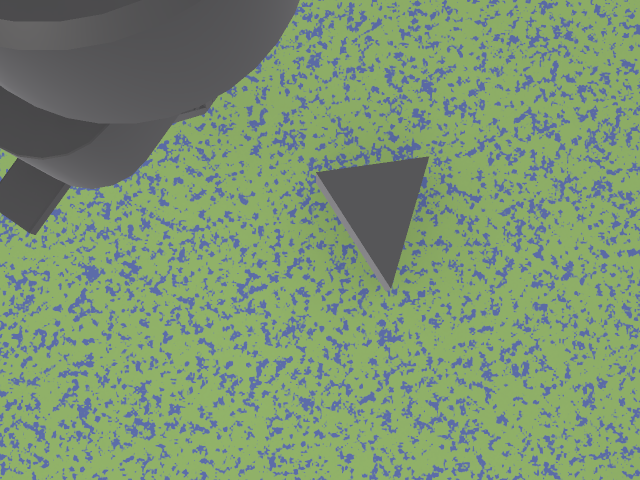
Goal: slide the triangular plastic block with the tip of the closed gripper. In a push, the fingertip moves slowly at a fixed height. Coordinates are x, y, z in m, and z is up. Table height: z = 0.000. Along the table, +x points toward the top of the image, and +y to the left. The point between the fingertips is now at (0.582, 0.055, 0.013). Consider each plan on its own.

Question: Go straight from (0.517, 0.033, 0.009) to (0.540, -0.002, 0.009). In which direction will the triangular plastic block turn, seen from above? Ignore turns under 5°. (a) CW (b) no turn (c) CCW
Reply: c

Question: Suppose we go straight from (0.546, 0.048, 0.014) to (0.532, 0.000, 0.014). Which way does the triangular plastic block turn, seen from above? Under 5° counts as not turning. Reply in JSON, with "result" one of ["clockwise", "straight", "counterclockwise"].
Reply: {"result": "counterclockwise"}
